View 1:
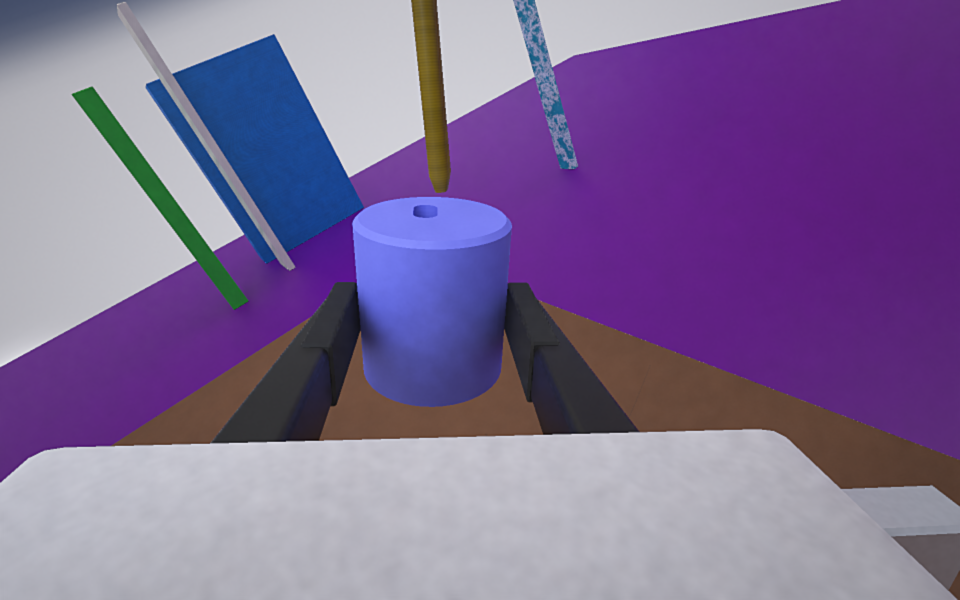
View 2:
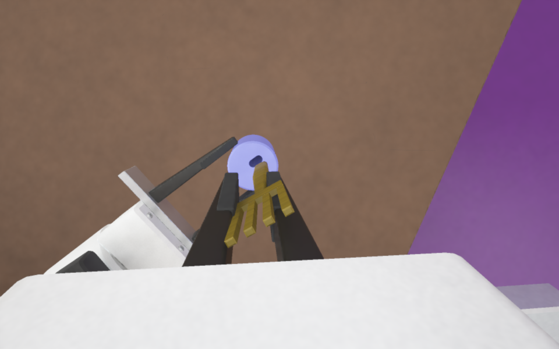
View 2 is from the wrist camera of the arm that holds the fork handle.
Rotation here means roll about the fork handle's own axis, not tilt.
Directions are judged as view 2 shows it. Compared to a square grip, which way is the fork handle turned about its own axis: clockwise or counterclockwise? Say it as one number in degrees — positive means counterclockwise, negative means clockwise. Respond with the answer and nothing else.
28
